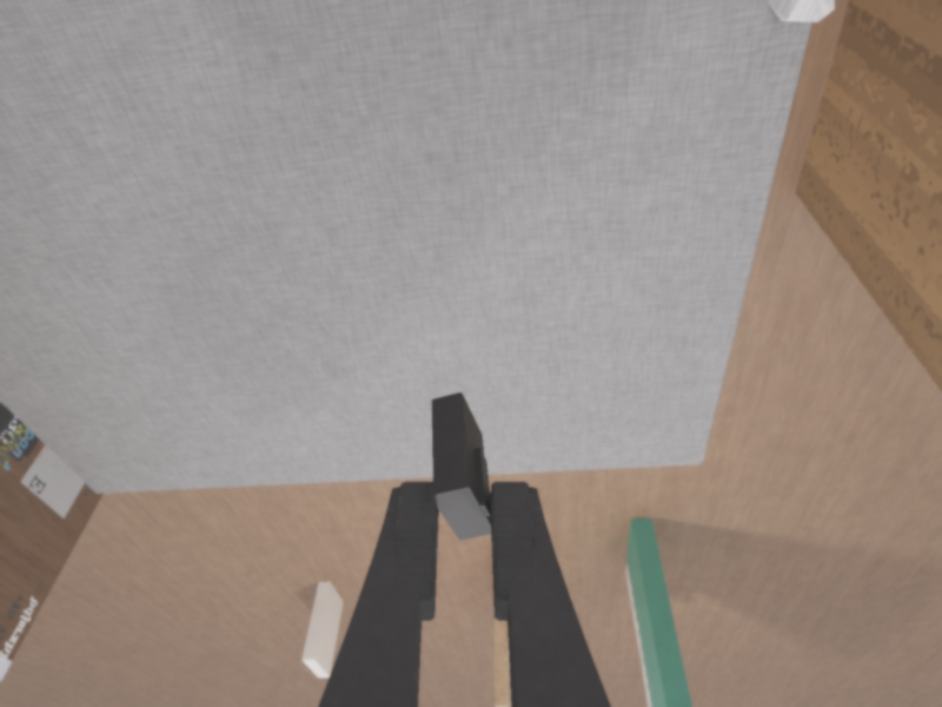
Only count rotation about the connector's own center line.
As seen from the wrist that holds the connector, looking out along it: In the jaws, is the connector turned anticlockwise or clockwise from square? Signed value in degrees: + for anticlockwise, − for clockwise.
17
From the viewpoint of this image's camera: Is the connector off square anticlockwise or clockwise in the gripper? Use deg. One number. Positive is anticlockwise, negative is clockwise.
17
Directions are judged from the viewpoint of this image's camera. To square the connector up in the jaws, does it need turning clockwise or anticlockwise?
clockwise
